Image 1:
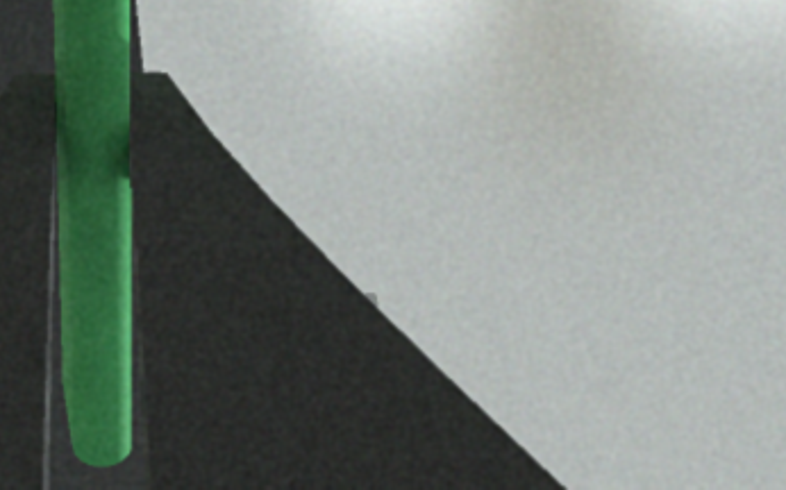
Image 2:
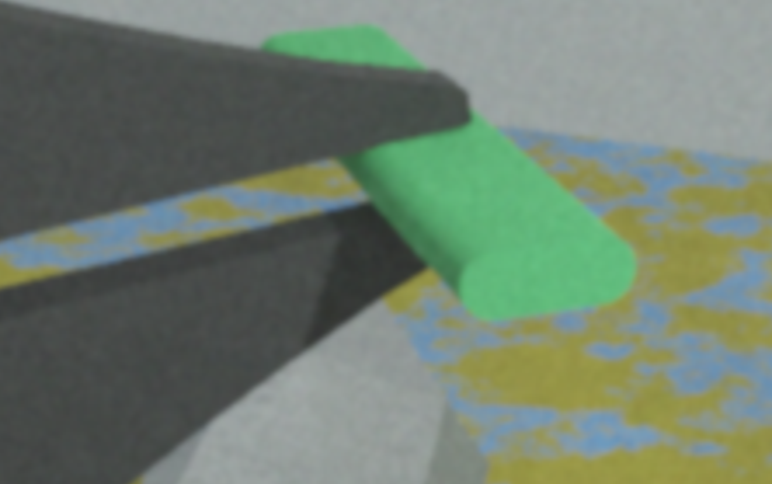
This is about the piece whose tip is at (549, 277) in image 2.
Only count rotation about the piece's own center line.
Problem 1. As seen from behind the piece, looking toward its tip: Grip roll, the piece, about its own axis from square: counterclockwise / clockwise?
counterclockwise
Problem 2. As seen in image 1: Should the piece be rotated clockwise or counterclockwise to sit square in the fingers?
clockwise
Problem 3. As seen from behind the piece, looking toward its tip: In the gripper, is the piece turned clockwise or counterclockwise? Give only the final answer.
counterclockwise
